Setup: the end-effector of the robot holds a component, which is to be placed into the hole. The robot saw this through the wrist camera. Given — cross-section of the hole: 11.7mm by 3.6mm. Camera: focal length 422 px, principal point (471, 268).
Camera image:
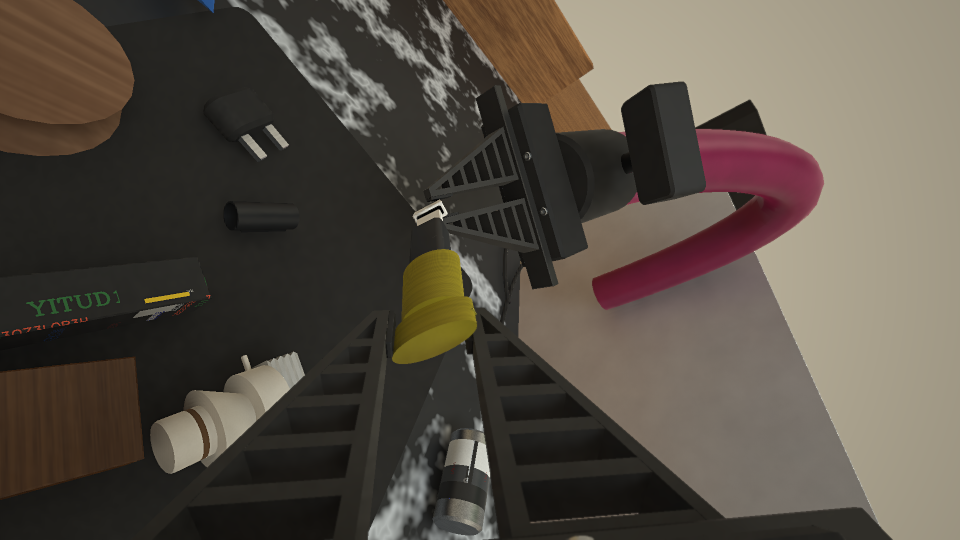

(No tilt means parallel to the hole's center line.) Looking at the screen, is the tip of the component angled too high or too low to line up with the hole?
Too high

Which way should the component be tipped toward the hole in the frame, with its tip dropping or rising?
dropping

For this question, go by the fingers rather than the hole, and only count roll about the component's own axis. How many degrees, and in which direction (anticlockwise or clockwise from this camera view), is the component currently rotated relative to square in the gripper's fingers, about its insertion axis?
26.9°, anticlockwise
